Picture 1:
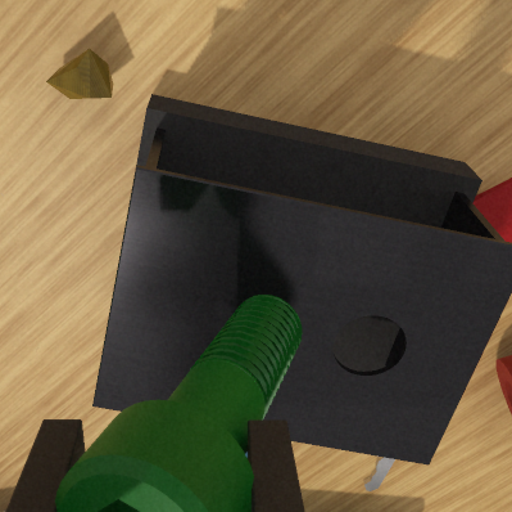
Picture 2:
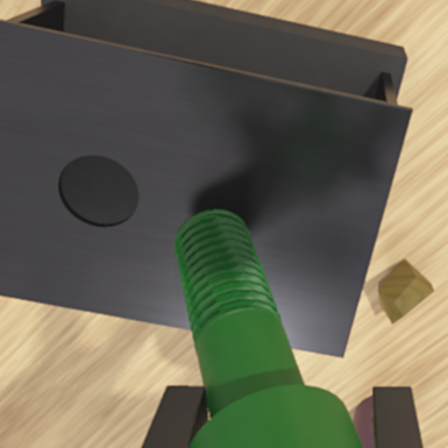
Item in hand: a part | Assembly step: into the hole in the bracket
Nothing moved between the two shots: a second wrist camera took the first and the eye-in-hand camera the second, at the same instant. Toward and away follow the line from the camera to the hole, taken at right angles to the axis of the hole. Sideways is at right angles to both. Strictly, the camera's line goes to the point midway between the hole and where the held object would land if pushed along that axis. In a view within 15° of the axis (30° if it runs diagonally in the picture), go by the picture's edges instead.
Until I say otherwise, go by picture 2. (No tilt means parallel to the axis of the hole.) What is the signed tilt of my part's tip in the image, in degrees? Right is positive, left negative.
-21°
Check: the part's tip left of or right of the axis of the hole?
Right
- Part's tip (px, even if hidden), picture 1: (268, 326)
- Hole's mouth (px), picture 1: (369, 346)
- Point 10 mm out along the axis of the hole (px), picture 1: (377, 368)
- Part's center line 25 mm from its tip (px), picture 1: (240, 370)
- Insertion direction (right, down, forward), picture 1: [0.01, -0.41, 0.91]
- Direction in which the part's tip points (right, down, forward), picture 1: [0.34, -0.25, 0.91]
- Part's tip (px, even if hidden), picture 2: (211, 238)
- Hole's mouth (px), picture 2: (98, 192)
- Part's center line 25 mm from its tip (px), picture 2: (229, 301)
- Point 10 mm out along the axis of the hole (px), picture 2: (84, 209)
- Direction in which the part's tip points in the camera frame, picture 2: [-0.33, -0.51, 0.80]
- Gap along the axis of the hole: 6 mm
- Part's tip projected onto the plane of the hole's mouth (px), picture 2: (215, 228)
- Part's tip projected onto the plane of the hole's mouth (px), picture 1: (266, 314)
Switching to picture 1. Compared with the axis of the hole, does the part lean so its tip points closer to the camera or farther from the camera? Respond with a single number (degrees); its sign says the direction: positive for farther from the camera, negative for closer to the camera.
+13
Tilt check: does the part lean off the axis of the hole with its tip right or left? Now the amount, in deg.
17° right
